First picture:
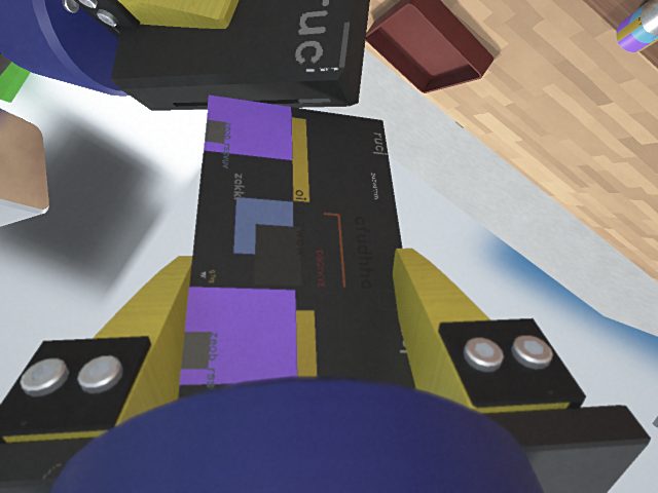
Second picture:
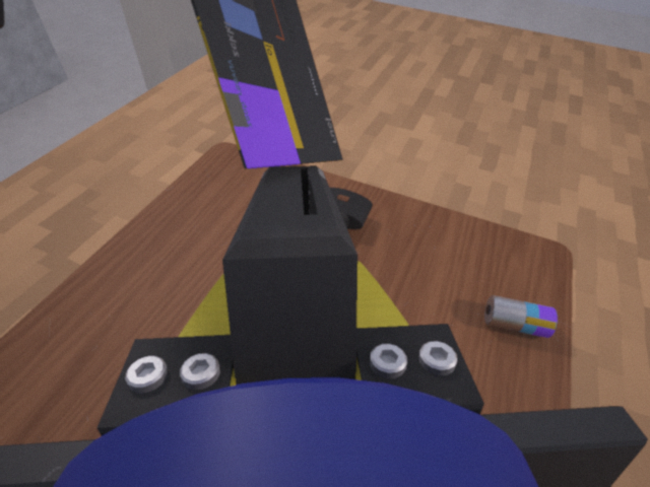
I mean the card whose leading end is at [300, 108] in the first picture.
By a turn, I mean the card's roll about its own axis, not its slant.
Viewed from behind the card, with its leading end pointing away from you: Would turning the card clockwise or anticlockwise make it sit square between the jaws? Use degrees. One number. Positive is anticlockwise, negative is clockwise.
+11.8
